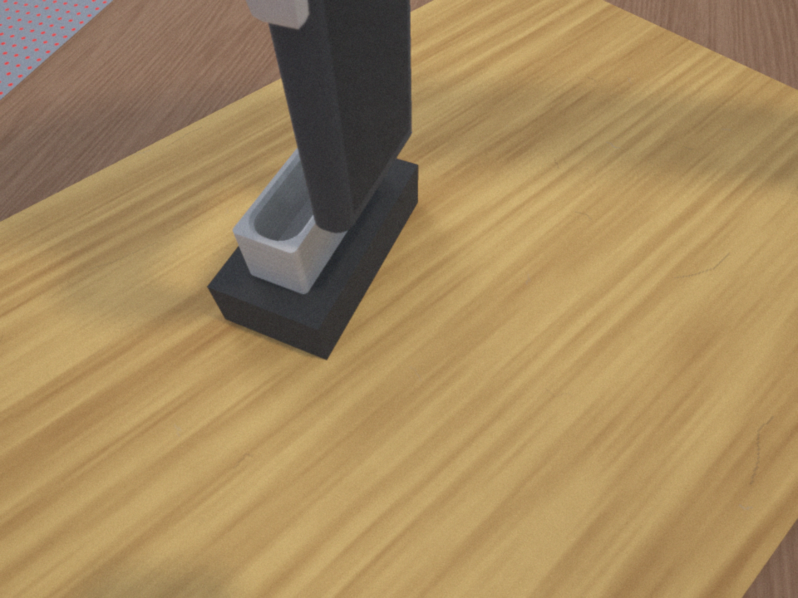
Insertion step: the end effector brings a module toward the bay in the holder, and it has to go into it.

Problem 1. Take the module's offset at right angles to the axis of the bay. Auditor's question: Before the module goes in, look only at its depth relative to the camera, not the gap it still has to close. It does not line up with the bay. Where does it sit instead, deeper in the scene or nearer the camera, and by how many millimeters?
Nearer the camera, 15.1 mm
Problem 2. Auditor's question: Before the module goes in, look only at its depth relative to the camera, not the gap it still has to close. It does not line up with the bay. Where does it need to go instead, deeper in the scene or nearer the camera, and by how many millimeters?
Deeper in the scene, 15.1 mm
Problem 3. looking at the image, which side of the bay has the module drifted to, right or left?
right
